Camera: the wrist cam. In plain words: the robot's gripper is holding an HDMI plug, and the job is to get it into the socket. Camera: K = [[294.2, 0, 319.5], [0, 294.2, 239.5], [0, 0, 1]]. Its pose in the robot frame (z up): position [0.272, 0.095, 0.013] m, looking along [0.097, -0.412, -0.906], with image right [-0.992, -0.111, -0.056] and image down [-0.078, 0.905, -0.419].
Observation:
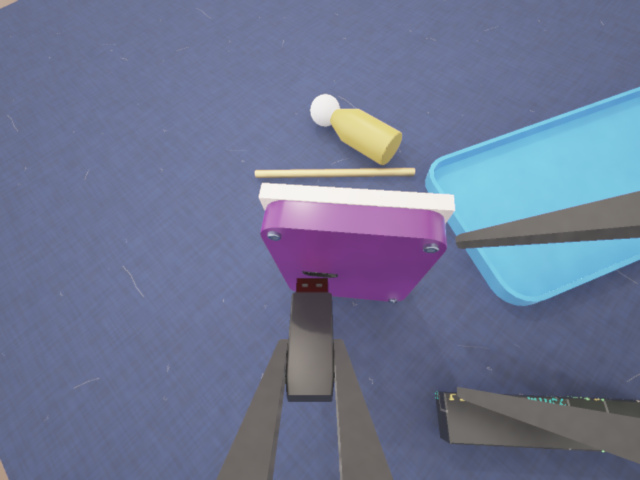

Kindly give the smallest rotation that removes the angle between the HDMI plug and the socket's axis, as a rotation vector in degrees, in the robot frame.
[-20, 0, -7]

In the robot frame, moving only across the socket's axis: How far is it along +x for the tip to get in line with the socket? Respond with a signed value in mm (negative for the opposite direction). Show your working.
Move right ≈ 3.1 mm, along [-0.99, 0.00, -0.10]
Move to the far side ≈ -1.6 mm, along [0.10, 0.00, -0.99]
x: 3.1 × -0.99 + -1.6 × 0.1 = -3.2 mm
Answer: -3.2

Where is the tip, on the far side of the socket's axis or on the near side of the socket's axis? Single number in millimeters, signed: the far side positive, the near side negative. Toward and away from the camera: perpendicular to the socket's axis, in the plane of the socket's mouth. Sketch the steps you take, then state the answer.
Tip at (312, 280), socket at (320, 274)
Gap along the axis ≈ 2.6 mm
Pushed straight in, it lands at (313, 274)
Its miss has a component of 1.0 px to the far side
Scale that way ≈ 0.67 px/mm
Offset = 1.0 / 0.67 = 1.5 mm
Answer: 1.5

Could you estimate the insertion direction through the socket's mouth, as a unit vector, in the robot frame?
[0.00, -1.00, 0.00]

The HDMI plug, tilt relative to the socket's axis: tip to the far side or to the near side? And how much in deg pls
far side, 21 degrees

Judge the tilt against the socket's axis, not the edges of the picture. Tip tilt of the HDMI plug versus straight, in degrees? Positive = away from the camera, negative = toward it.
+21°

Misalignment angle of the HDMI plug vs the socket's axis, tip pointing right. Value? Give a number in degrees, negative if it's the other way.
-5

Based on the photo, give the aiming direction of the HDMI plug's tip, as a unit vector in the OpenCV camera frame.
[0.00, -0.71, 0.71]

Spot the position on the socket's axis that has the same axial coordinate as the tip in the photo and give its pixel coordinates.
(319, 280)
